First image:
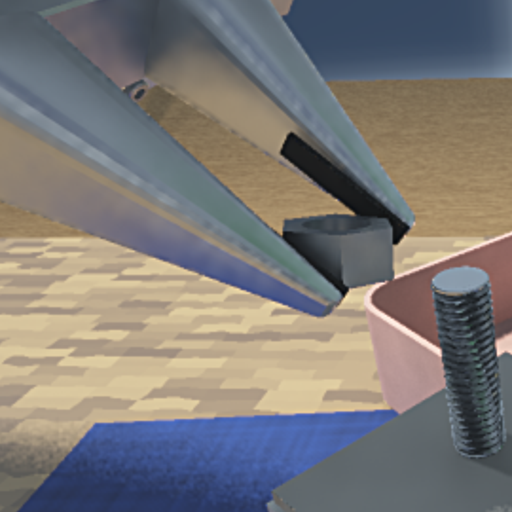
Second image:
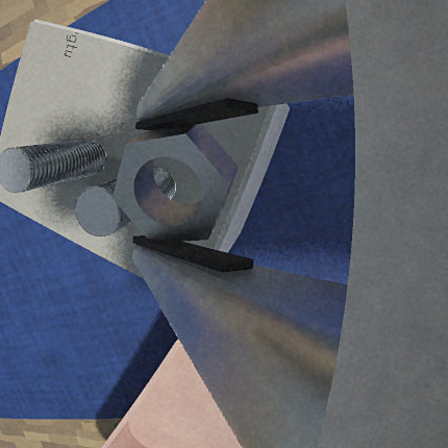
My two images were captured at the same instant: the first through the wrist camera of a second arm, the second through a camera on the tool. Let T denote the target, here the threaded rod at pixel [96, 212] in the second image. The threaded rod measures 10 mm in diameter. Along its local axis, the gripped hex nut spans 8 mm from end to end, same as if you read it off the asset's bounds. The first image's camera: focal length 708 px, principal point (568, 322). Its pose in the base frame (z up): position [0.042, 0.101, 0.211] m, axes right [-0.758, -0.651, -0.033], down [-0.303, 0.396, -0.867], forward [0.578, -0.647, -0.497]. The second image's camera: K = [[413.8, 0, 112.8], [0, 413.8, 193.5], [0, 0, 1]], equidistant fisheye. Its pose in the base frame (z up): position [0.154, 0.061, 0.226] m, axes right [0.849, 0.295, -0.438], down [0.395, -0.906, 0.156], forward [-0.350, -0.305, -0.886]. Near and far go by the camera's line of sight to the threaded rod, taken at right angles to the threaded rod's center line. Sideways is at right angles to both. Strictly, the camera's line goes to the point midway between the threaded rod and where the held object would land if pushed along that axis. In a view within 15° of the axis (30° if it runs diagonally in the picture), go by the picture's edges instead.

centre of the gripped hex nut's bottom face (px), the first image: (340, 275)
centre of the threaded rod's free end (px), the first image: (460, 278)
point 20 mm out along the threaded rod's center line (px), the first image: (445, 159)
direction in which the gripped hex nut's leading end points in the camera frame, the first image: [-0.04, 0.95, 0.32]
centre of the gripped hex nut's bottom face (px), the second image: (183, 173)
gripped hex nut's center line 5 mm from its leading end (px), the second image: (174, 184)
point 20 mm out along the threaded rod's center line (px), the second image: (31, 238)
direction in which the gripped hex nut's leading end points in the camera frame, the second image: [0.42, -0.36, 0.83]
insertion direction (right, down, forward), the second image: [0.44, -0.16, 0.89]
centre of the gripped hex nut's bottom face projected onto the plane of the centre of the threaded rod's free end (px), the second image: (186, 172)
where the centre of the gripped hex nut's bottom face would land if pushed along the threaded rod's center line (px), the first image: (342, 286)

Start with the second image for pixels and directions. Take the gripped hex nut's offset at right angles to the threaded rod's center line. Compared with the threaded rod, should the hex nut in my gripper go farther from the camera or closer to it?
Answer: It should go farther from the camera.

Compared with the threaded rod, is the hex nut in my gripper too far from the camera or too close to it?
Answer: It's too close to the camera.

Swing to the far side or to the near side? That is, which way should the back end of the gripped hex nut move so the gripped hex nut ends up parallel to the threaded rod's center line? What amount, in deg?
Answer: 4.9° to the near side

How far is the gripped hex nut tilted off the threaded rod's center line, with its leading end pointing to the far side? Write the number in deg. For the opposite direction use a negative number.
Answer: -4.9

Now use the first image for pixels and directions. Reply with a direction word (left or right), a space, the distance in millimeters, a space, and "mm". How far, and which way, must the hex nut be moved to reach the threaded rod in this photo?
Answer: right 19 mm

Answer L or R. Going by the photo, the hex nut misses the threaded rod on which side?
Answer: L
